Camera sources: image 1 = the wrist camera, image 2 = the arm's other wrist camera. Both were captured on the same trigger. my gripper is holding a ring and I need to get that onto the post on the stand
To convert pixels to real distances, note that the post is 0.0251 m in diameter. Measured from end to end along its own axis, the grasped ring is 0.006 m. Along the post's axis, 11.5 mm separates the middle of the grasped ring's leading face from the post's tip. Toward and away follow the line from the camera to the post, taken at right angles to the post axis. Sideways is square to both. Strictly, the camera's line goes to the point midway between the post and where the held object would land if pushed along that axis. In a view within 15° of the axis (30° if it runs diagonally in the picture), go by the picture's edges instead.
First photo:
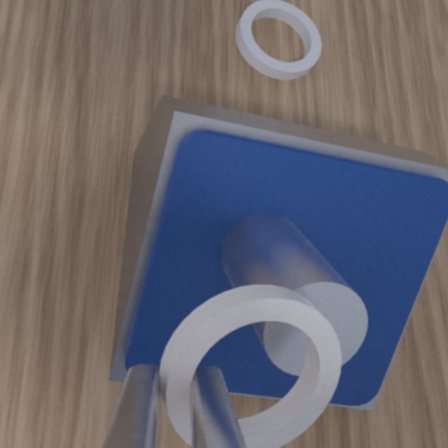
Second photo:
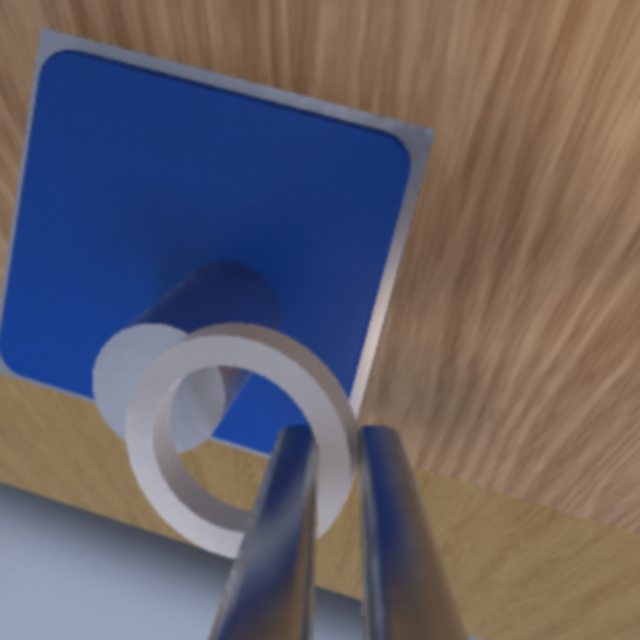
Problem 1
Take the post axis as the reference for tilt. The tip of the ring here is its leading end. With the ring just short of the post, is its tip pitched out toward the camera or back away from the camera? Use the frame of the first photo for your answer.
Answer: Out toward the camera

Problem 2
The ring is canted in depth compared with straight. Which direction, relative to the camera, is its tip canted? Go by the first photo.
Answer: Toward the camera

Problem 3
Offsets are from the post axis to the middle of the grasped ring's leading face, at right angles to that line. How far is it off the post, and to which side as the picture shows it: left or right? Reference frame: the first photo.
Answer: 17.1 mm to the left

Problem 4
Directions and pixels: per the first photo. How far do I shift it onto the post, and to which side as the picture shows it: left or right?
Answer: 17.1 mm to the right

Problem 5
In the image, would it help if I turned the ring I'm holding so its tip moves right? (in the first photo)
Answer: Yes

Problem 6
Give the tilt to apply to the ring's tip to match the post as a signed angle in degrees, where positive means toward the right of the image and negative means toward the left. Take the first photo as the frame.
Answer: +5.4°

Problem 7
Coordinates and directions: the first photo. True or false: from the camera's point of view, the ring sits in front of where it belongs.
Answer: True

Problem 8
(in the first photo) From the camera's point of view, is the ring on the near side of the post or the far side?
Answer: The near side.
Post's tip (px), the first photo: (316, 330)
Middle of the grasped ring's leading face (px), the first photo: (245, 364)
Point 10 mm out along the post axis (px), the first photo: (333, 355)
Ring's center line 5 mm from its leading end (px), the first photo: (254, 378)
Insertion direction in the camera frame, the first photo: [-0.15, -0.33, 0.93]
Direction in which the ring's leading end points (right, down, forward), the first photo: [-0.25, -0.33, 0.91]
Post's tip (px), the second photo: (157, 390)
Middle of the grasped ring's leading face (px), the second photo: (247, 432)
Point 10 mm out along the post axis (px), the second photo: (135, 414)
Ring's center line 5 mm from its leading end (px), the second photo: (236, 447)
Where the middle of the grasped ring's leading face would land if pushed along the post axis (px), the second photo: (265, 402)
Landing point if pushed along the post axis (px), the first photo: (232, 334)

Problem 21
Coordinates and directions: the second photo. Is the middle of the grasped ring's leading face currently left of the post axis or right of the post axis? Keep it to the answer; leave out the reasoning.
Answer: Right
